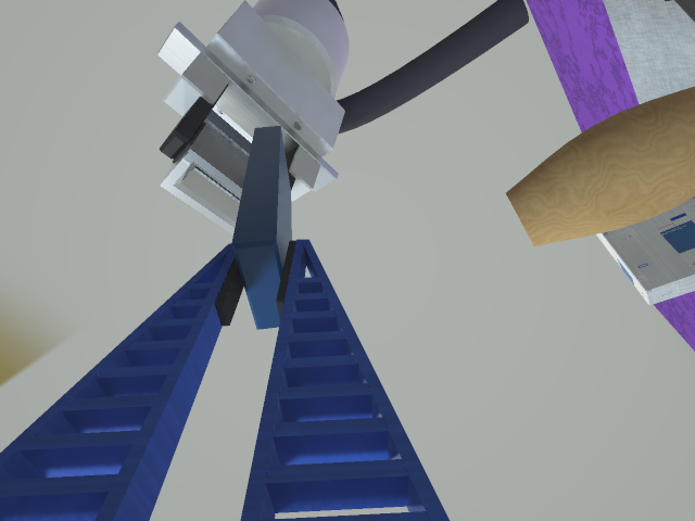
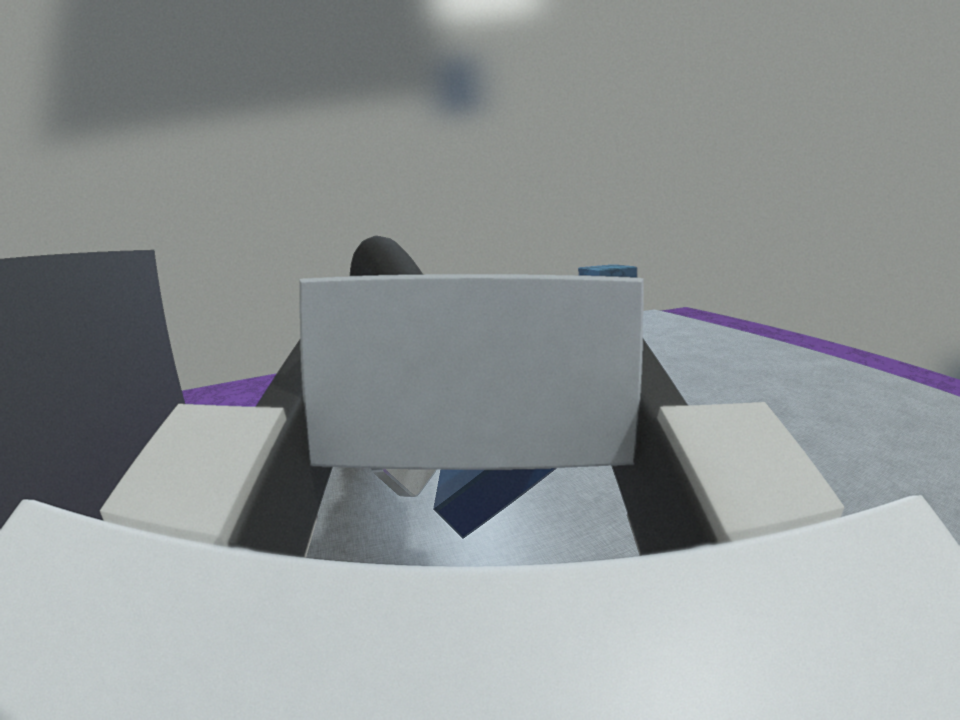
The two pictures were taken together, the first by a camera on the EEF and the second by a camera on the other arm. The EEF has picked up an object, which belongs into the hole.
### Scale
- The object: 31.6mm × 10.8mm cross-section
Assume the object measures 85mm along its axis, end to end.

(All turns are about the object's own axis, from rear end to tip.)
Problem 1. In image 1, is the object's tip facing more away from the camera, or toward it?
Away
